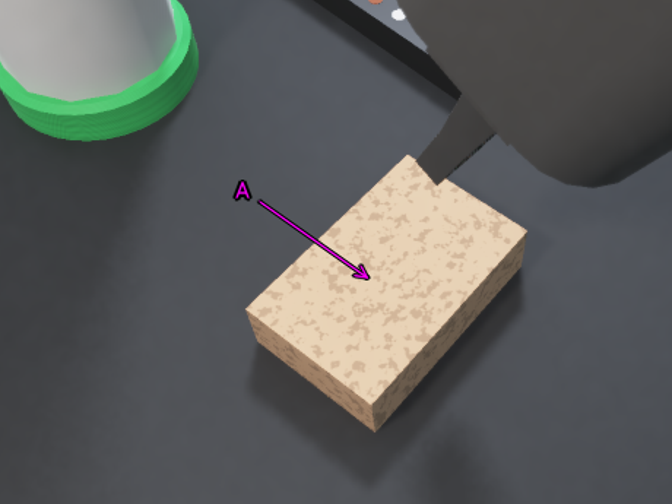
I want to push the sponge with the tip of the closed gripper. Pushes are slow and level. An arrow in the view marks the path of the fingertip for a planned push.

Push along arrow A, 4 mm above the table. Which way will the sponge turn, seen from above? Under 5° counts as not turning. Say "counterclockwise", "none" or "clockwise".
none
